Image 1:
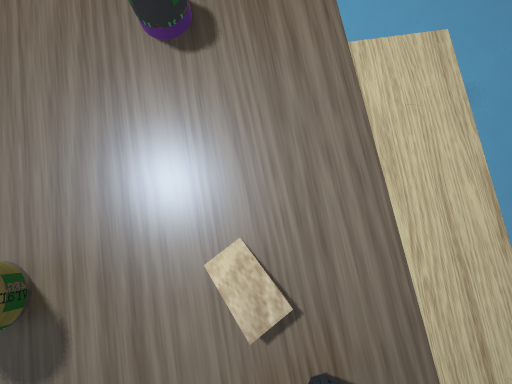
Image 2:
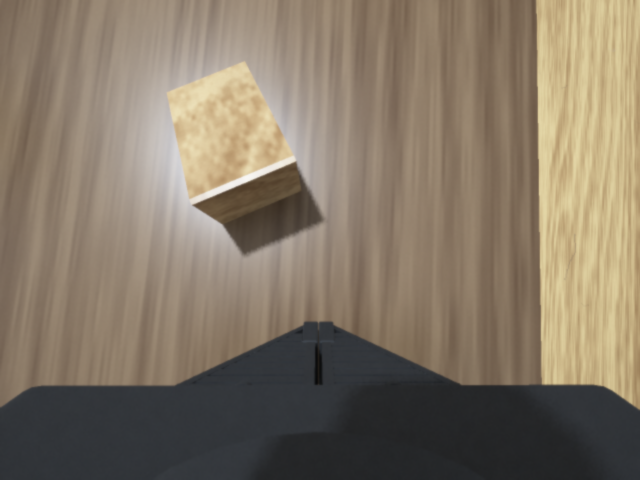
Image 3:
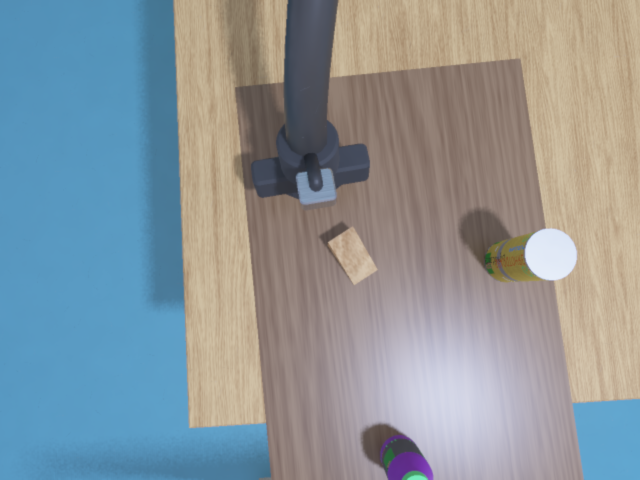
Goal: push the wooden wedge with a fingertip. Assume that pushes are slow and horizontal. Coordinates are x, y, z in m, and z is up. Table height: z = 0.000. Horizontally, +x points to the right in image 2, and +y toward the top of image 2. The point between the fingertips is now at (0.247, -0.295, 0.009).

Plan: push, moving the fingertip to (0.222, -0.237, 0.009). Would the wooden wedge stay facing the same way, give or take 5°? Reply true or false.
true

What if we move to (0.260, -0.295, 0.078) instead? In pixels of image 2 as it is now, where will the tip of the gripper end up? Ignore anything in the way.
(385, 395)

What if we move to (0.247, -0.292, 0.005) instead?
(318, 332)

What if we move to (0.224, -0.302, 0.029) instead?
(247, 371)

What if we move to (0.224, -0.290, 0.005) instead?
(260, 326)
